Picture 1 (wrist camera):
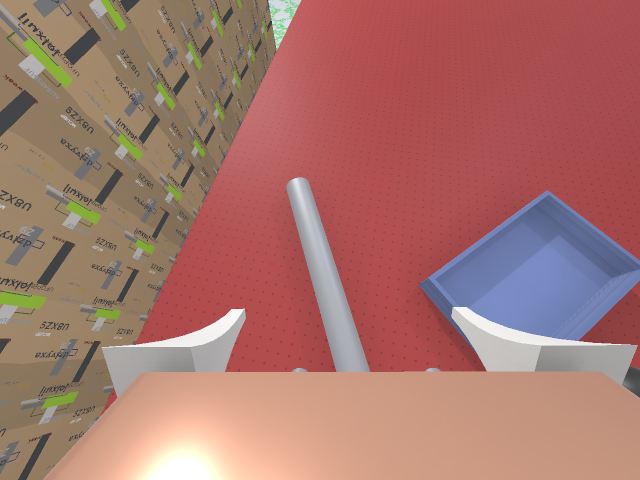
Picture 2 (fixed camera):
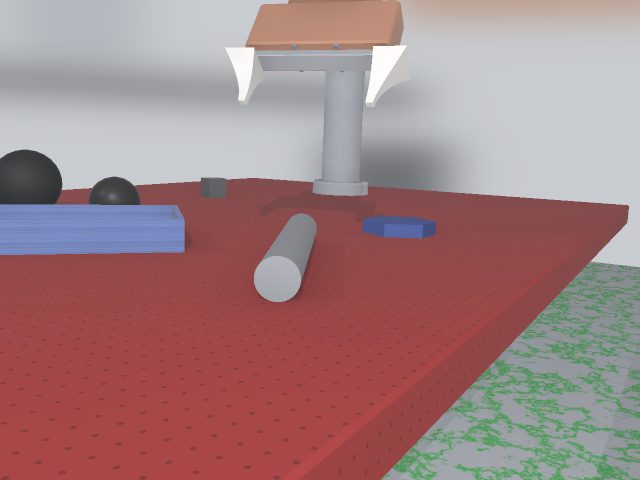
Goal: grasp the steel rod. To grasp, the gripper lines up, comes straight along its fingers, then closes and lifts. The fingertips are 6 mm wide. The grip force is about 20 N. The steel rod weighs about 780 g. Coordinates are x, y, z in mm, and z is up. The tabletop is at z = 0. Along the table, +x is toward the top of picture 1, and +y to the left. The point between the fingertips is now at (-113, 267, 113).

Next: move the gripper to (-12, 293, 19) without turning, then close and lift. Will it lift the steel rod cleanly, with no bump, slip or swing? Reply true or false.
false

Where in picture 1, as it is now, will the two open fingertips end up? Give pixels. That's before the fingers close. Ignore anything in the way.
(262, 220) and (357, 219)
